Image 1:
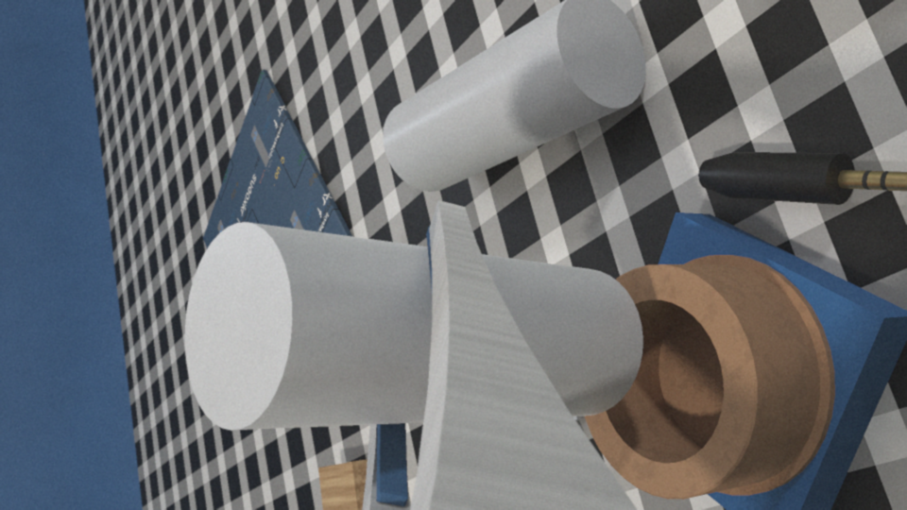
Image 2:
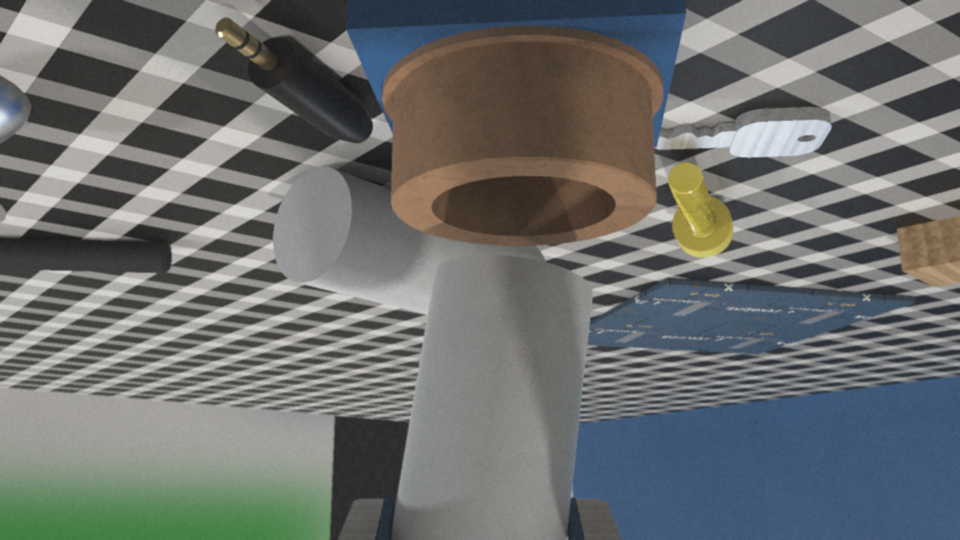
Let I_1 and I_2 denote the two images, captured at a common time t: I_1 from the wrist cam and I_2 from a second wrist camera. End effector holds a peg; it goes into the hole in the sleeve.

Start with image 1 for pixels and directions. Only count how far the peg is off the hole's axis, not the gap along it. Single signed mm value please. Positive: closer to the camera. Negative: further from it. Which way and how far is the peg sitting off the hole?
-9.0
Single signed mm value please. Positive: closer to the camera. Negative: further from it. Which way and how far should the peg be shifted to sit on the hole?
9.0
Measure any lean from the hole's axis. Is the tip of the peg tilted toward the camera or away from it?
away
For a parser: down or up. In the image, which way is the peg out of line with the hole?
up
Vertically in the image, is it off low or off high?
High
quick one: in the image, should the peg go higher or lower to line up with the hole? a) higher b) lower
b
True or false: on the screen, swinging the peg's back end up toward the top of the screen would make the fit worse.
True
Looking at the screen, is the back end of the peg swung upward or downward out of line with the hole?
upward
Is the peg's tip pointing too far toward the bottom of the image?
Yes
